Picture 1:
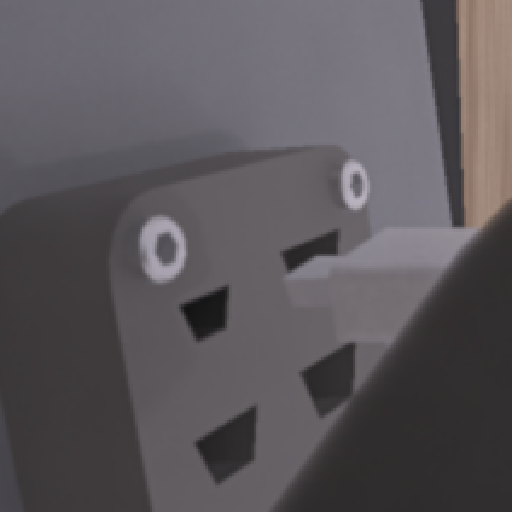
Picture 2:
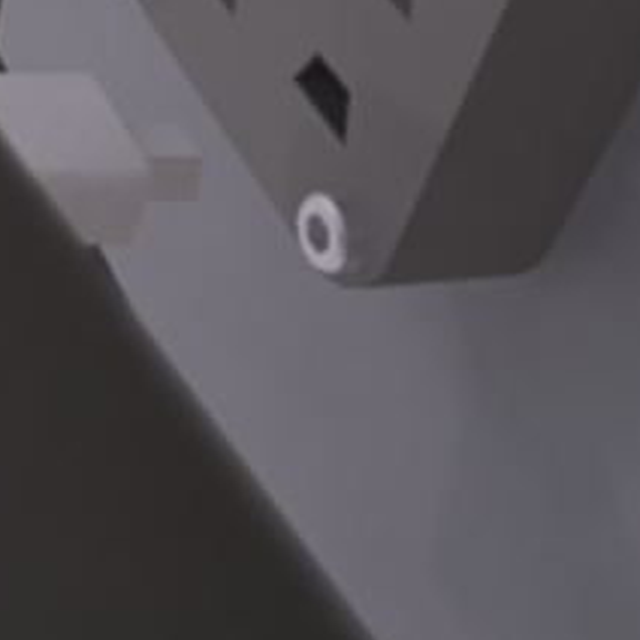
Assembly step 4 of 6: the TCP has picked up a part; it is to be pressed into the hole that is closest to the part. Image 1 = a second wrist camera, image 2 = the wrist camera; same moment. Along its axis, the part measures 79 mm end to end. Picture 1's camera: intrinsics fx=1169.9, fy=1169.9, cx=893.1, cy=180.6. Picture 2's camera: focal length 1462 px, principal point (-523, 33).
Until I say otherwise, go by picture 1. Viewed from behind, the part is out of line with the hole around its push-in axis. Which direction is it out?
Counterclockwise

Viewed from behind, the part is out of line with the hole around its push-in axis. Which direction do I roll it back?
Clockwise

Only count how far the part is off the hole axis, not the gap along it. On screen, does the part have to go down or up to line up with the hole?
Down

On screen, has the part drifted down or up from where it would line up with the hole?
Up

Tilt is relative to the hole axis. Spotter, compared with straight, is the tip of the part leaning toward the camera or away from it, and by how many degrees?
Toward the camera, 3°

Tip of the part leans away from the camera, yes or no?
No

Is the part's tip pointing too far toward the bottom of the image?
No

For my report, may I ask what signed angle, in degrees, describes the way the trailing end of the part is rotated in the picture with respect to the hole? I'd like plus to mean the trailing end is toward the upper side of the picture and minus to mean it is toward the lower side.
-4°

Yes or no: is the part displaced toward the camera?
Yes

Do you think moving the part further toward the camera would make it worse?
Yes
